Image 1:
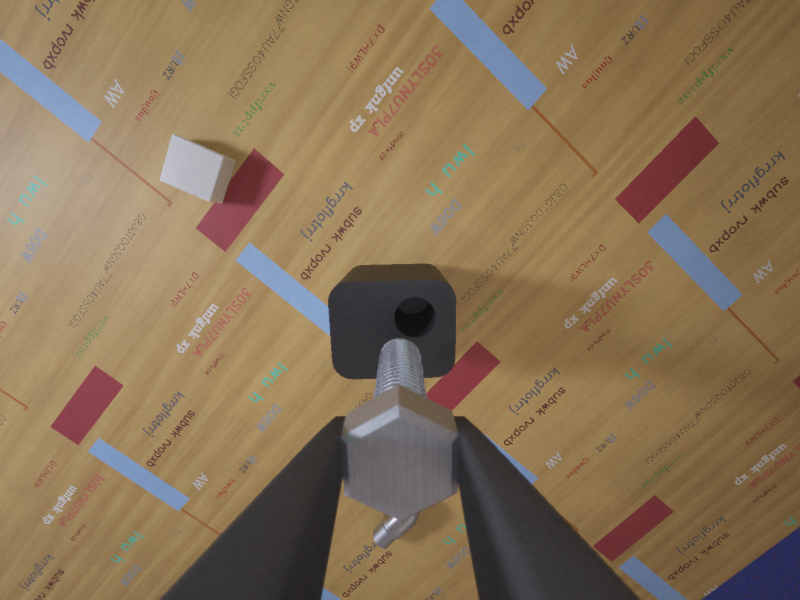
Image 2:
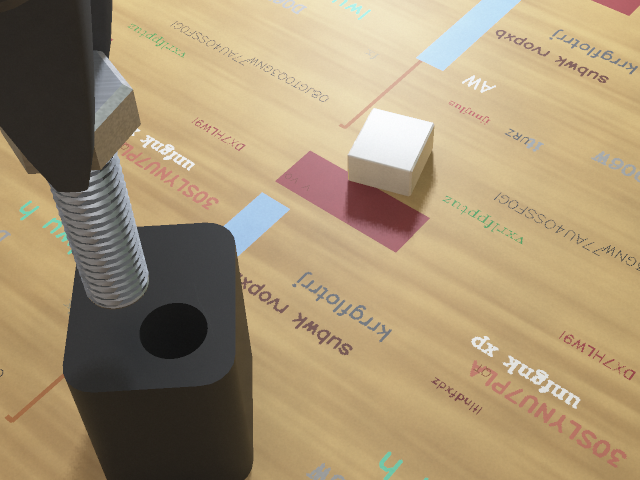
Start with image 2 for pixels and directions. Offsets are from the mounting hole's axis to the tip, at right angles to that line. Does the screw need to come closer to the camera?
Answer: Yes.
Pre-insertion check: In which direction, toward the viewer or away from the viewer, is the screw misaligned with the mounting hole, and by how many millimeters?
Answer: Away from the viewer, 9.4 mm
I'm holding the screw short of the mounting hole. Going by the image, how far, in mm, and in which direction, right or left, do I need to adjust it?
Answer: 10.1 mm, right
